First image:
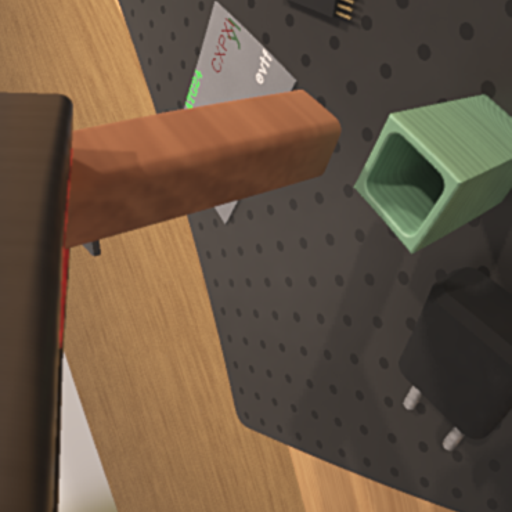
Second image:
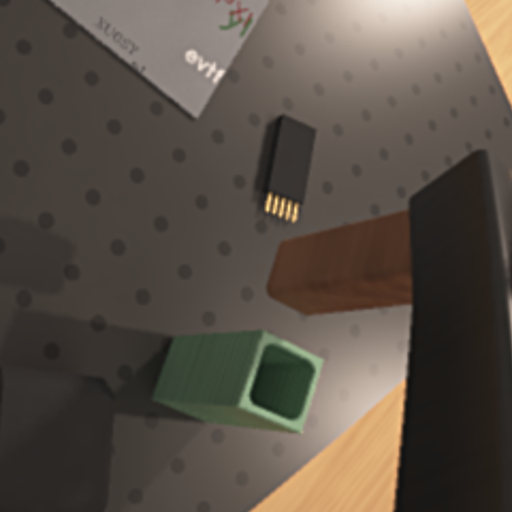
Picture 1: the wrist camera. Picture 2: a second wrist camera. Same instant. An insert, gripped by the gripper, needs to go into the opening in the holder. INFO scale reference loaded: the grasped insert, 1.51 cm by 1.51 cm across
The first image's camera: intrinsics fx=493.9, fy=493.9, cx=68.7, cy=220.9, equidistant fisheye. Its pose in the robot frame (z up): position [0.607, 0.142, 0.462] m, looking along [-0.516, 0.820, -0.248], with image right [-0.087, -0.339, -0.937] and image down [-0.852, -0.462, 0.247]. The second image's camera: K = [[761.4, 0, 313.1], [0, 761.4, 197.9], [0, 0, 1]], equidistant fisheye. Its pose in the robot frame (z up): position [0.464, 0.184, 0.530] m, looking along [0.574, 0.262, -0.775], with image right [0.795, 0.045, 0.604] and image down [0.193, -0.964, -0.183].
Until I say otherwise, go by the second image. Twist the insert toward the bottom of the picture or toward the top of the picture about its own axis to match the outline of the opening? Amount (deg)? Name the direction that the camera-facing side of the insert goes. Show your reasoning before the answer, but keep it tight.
Across its tip, its midline runs from x=287, y=307 to x=304, y=249
Matched to the opening, that would run from x=287, y=306 to x=305, y=250
So it's rolled about 1° toward the bottom of the picture
Answer: 1 deg up
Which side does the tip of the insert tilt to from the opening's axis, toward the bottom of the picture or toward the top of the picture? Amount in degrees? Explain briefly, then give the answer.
Tip at x=296, y=278
30 mm back along its center line: x=381, y=263
If it were straight, that would be at x=381, y=263
The difference has a component of 0.0 px toward the bottom of the picture
At about 4.8 px/mm, that's 0.0 / 4.8 = 0.0 mm
Its rear end leans asin(0.0 / 30) = 0° that way
Answer: 0 deg
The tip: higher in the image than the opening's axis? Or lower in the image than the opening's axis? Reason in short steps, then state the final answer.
Tip at x=296, y=278, opening at x=282, y=382
Gap along the axis ≈ 1.3 mm
Pushed straight in, it lands at x=293, y=278
Its miss has a component of 103.2 px toward the top of the picture
Scale that way ≈ 4.22 px/mm
Offset = 103.2 / 4.22 = 24.5 mm
Answer: Higher
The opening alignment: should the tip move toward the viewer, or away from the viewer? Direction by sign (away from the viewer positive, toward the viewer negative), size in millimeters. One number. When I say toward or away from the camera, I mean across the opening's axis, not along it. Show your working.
The second image: tip at x=296, y=278, opening at x=282, y=382
The first image: tip at x=311, y=132, opening at x=402, y=185
Let g be the gap along the axis, d the offset away from the second image's camera, and s the offset downward in the second image
s ≈ -24.5 mm
In the second image it looks 2.7 mm out along the axis: 0.57 g + 0.81 d + 0.1 s = 2.7
In the first image it looks 15.0 mm out along the axis: 0.61 g - 0.42 d - 0.67 s = 15.0
Solving: g = 1.4 mm, d = 5.4 mm
Answer: -5.4
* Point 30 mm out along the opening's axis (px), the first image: x=292, y=225
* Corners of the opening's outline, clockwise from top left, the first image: x=392, y=127, x=448, y=183, x=409, y=241, x=361, y=187
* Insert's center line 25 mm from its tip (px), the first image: x=220, y=153
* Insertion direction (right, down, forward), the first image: [0.94, -0.25, 0.25]
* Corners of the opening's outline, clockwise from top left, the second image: x=267, y=340, x=316, y=364, x=298, y=424, x=246, y=402
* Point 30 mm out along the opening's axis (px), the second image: x=367, y=383
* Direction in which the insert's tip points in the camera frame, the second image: [-0.60, 0.18, 0.78]
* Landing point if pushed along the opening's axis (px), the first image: x=315, y=131
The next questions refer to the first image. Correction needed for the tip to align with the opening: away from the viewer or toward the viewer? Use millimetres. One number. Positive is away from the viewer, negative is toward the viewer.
-19.9
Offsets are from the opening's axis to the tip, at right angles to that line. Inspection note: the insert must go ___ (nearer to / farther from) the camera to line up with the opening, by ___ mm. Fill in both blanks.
Nearer to, 19.9 mm
